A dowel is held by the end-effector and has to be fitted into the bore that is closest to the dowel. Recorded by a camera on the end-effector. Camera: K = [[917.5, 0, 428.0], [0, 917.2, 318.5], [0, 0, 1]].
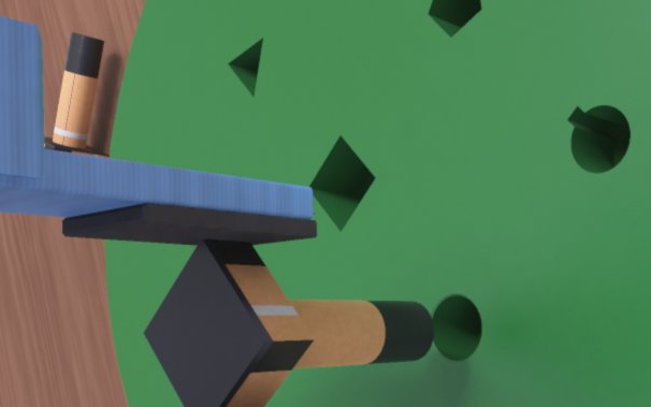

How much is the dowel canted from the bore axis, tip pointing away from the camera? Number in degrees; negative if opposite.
2

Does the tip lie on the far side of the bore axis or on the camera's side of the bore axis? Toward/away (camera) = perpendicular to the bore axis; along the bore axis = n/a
camera's side

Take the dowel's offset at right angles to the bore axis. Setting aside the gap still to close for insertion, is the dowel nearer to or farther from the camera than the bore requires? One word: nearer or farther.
nearer

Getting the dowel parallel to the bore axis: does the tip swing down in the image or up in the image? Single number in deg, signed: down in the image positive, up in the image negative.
1
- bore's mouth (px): (454, 328)
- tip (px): (410, 331)
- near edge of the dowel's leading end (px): (434, 330)
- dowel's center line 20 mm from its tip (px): (316, 333)
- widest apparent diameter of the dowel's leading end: 60 px
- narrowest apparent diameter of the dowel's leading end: 46 px
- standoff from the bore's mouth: 12.5 mm
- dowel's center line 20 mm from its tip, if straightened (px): (314, 331)
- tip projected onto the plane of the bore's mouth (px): (461, 330)
